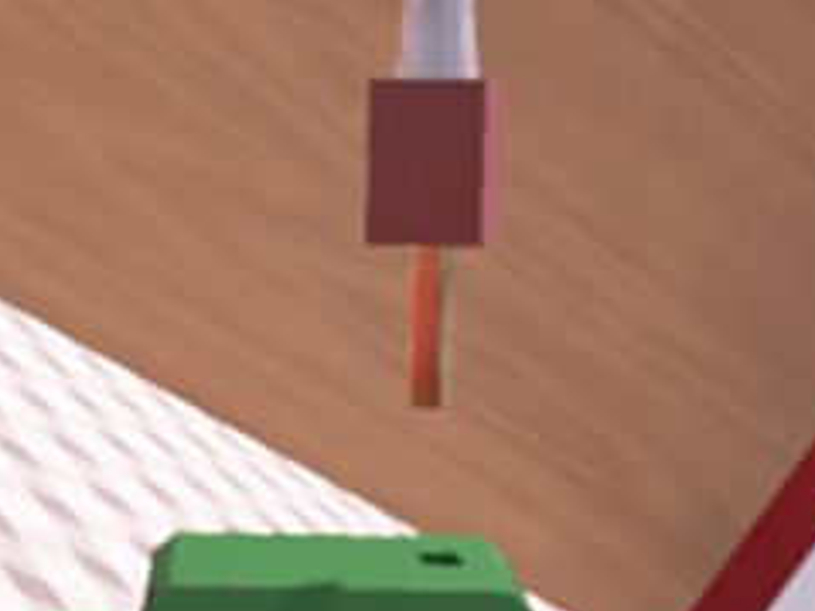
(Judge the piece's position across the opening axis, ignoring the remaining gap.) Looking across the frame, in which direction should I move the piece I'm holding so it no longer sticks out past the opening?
To the right.
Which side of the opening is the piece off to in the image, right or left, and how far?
Left, 1.1 mm
